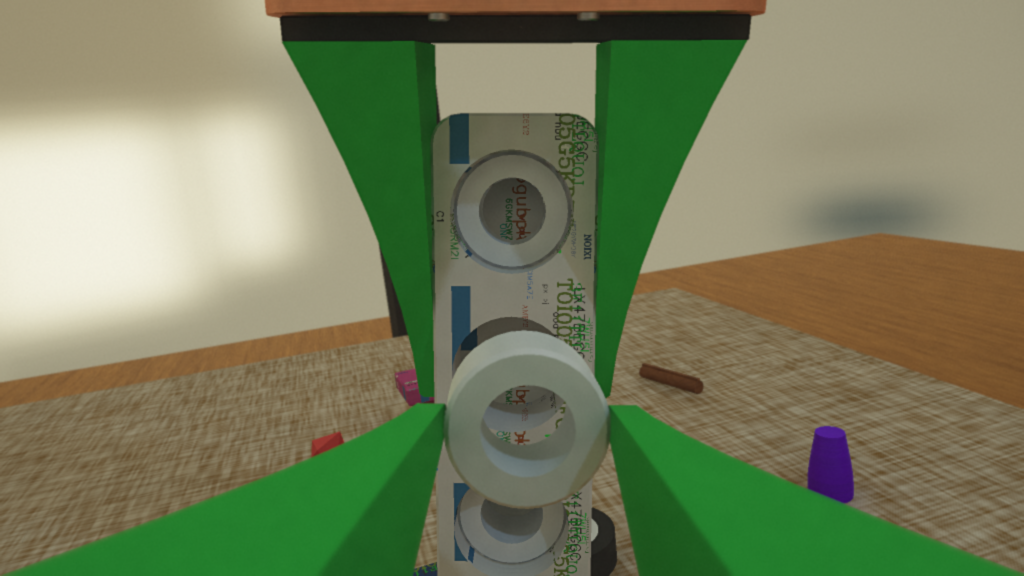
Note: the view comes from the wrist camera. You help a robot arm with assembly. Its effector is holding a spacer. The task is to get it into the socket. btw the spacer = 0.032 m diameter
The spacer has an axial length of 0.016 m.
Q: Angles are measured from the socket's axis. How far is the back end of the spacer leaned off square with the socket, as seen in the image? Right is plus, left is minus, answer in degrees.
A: 3°
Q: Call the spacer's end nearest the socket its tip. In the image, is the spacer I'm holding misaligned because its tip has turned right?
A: No
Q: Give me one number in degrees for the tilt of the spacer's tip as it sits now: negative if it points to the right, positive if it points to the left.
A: +3°
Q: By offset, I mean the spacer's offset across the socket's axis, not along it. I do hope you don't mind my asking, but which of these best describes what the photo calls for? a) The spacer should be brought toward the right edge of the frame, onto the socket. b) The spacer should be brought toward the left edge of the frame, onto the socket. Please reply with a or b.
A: b
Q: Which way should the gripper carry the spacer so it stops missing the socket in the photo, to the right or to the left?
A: It should carry it to the left.
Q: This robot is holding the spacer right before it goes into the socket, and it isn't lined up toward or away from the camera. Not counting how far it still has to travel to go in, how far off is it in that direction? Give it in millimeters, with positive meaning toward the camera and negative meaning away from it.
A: +5 mm
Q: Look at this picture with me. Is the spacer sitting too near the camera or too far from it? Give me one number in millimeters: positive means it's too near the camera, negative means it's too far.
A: +5 mm
